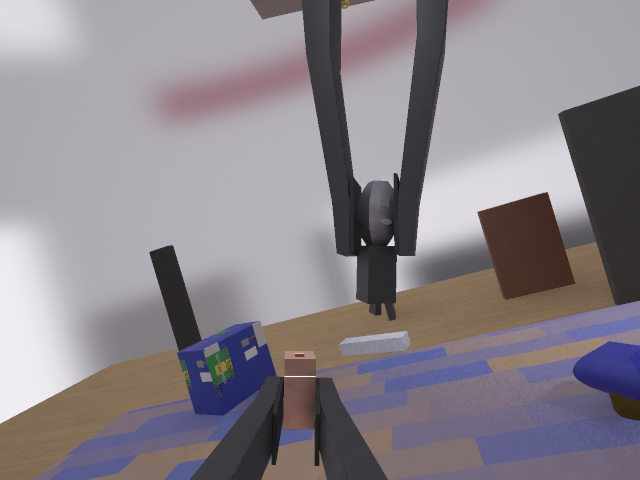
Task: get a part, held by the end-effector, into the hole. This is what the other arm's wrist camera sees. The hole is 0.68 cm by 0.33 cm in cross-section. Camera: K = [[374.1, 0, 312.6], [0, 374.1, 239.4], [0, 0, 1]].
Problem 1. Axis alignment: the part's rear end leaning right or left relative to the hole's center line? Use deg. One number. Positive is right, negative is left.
1
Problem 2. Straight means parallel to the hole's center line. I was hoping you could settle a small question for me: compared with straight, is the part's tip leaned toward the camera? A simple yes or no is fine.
No
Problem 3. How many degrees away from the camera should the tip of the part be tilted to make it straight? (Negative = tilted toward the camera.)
-5°
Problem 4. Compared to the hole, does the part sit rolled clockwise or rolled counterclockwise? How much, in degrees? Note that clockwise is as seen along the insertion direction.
Can't tell exactly from this view: probably between 7 degrees clockwise and 23 degrees counterclockwise. A closer look or another angle would help.
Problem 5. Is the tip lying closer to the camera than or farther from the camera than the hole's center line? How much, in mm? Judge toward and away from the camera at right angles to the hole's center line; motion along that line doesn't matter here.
farther, 4.4 mm
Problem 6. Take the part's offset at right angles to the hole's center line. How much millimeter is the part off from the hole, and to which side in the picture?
28.4 mm to the right
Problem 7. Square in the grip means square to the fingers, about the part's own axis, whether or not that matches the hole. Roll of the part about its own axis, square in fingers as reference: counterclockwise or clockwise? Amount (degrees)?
Can't tell exactly from this view: somewhere between 19 degrees counterclockwise and 49 degrees counterclockwise. A closer look or another angle would help.
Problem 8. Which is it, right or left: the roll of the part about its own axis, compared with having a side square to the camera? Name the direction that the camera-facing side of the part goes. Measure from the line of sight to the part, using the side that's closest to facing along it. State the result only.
right
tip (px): [375, 313]
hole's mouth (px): [299, 354]
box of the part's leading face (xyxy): [369, 312, 381, 315]
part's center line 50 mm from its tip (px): [377, 183]
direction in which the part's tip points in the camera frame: [-0.02, 1.00, -0.01]
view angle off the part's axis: 80 degrees
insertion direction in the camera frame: [-0.02, 0.99, -0.10]
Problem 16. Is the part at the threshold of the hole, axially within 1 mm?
no
